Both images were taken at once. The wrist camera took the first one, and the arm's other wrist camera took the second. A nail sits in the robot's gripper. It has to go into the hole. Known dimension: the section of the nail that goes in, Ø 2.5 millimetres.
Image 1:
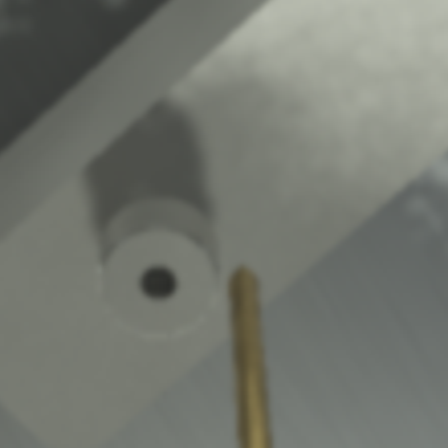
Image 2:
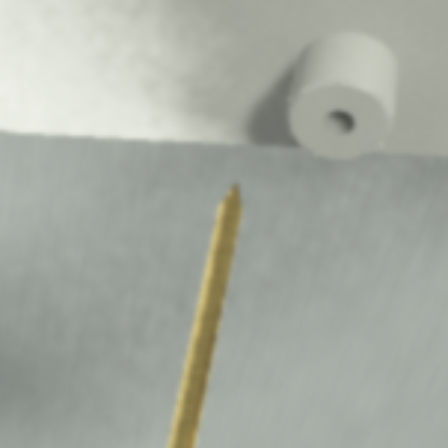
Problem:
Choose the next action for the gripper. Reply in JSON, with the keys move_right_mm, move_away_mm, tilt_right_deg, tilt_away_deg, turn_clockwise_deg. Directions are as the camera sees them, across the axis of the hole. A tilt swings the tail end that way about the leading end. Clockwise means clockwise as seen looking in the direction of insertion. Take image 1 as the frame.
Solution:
{"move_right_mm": -7.3, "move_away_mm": 5.6, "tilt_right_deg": 0, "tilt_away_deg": 0, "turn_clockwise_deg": 0}
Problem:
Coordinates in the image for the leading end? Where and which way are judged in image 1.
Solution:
(241, 266)
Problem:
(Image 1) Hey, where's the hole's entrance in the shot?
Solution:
(158, 283)
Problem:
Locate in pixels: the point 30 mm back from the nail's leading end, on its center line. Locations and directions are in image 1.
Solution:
(253, 417)
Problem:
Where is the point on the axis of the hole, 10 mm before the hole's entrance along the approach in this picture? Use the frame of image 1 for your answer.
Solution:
(157, 326)
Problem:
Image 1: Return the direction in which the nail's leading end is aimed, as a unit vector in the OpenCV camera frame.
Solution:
[-0.01, -0.37, 0.93]
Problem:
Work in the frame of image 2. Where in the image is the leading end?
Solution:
(236, 184)
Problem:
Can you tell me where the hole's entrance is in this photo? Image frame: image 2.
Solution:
(338, 122)
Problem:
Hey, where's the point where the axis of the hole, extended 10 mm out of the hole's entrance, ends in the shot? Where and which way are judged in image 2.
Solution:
(328, 189)
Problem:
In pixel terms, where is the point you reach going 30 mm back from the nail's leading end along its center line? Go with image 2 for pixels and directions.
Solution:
(188, 414)
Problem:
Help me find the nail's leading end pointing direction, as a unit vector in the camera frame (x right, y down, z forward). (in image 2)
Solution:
[0.20, -0.80, 0.56]
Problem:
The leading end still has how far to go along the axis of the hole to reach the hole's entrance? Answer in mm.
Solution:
10.8 mm
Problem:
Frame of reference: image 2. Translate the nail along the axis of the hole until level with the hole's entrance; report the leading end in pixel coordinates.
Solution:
(251, 113)
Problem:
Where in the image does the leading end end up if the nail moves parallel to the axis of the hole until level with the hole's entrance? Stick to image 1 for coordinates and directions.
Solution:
(238, 223)
